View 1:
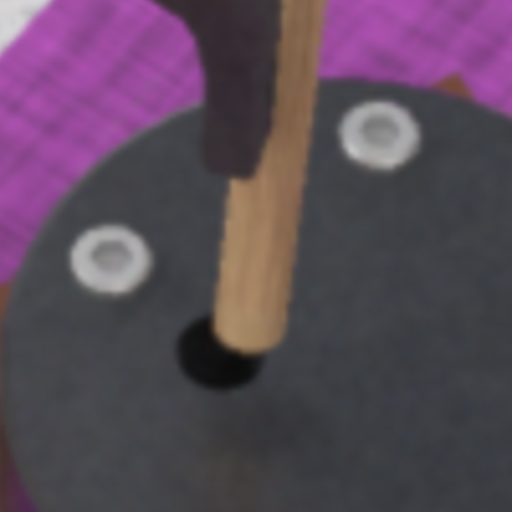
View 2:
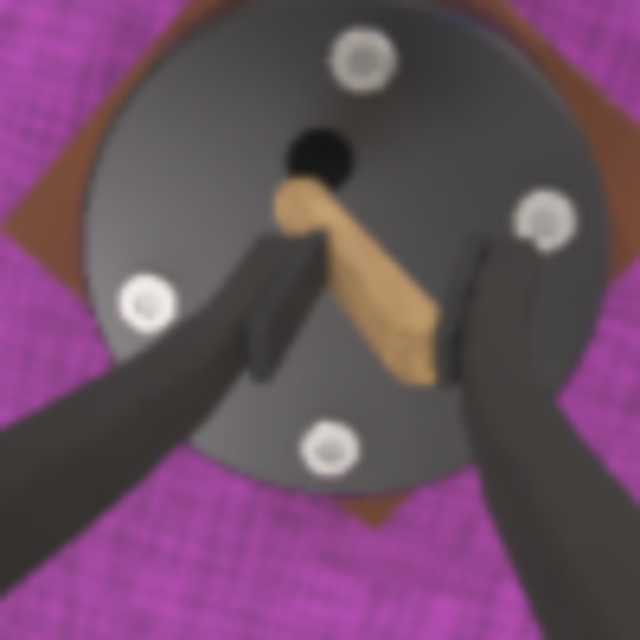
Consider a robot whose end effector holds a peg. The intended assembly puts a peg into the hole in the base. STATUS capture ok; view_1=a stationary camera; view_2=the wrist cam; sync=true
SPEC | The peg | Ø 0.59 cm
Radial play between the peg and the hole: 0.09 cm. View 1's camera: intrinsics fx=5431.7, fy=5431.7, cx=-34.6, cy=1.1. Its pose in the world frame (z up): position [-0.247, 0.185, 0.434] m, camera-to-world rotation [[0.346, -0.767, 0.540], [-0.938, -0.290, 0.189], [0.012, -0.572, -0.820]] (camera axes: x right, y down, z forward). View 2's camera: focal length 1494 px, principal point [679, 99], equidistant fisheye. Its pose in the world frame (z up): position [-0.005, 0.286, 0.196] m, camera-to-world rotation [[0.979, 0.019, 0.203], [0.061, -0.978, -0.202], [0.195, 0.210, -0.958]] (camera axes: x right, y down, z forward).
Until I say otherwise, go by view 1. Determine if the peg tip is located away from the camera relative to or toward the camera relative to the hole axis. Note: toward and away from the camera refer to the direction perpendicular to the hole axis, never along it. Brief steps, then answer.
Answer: View 1: tip at [249, 326], hole at [220, 352]
View 2: tip at [301, 205], hole at [320, 161]
Let g be the gap along the axis, d the offset away from view 1's camera, and s the offset to the right in view 1
s ≈ 2.2 mm
In view 1 it looks 2.4 mm out along the axis: 0.52 g + 0.85 d = 2.4
In view 2 it looks -1.3 mm across the axis (right is positive): 0.93 d + 0.37 s = -1.3
Solving: g = 8.3 mm, d = -2.3 mm
=> toward
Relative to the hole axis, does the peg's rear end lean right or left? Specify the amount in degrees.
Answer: right, 1 degree
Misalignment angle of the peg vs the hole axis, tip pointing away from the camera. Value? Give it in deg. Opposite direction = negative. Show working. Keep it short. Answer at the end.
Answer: If it were straight, the peg would be seen about 32° from end-on
It's seen about 46° from end-on
Its rear end leans 46 - 32 = 14° away from the camera, so its tip points toward the camera
=> -14
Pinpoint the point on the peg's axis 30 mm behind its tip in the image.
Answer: [282, 60]
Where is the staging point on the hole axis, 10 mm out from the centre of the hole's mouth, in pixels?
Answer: [226, 290]
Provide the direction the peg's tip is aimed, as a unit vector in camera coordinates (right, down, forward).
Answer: [-0.05, 0.75, 0.66]
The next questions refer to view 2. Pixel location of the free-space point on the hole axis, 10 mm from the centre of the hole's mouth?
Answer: [316, 185]
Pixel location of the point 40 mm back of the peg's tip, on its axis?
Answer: [398, 320]
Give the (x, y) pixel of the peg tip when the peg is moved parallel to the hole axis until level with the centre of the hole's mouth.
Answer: [305, 184]
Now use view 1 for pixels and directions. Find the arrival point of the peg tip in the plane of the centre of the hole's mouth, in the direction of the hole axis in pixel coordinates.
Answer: [243, 377]
